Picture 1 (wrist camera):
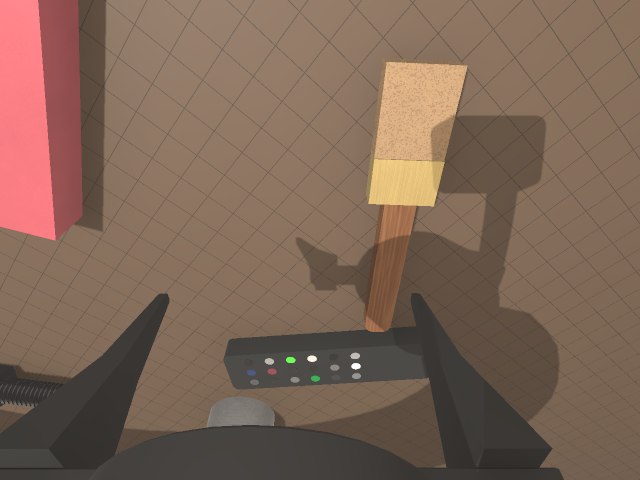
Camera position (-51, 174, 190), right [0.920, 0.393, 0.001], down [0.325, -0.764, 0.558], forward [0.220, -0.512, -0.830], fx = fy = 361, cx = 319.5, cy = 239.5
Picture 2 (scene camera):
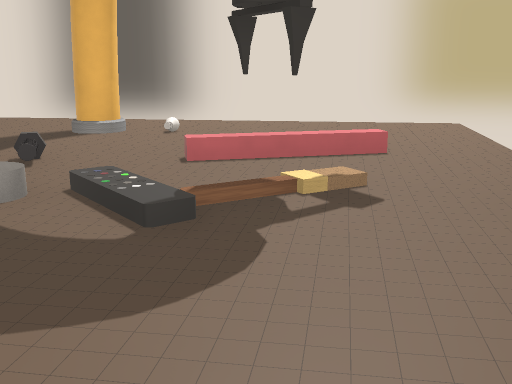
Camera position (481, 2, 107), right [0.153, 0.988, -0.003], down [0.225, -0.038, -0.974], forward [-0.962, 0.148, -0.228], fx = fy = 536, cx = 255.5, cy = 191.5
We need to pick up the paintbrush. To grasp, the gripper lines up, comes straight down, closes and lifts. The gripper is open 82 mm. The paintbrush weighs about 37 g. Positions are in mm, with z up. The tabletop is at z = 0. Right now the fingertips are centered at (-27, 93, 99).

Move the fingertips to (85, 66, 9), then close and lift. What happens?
A finger hits the paintbrush on the way in.

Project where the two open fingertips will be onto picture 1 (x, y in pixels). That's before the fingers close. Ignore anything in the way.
(383, 278) and (509, 278)

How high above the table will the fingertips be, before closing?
9 mm
